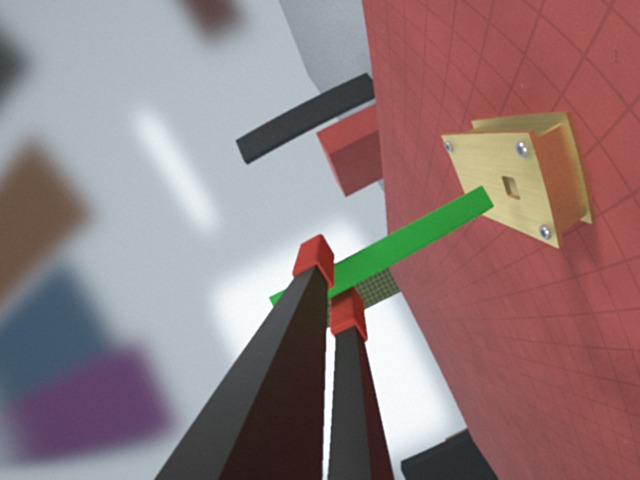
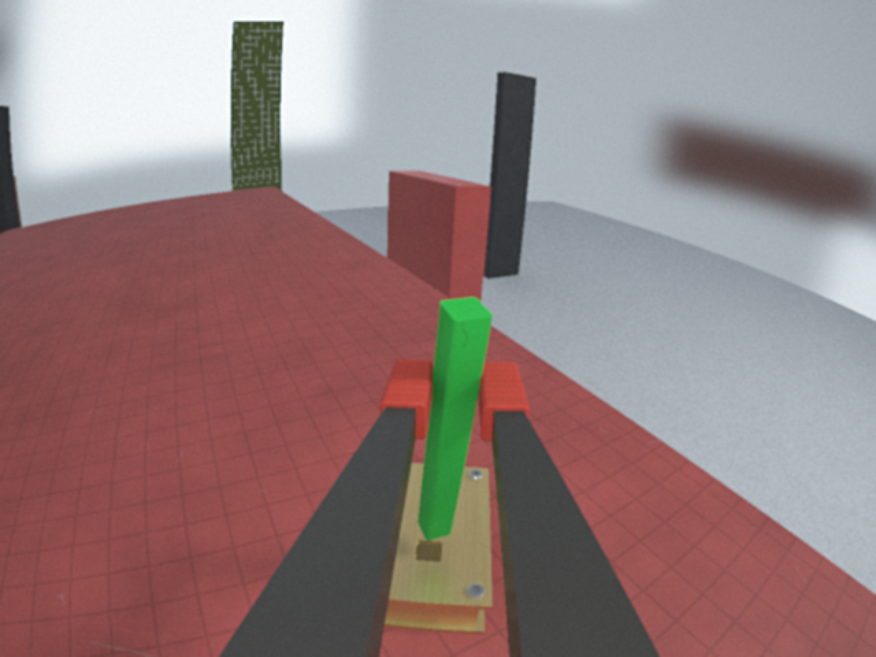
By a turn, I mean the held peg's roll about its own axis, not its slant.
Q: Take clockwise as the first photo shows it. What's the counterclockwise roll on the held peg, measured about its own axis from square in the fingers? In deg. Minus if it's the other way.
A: 25

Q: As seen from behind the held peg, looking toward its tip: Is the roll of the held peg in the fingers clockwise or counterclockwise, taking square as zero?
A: Counterclockwise

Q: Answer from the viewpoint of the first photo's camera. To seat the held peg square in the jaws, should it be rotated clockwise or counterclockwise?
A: Clockwise

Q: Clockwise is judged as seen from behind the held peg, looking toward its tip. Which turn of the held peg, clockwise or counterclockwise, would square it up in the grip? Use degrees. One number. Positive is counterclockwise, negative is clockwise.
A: -25

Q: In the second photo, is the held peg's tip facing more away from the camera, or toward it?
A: Away
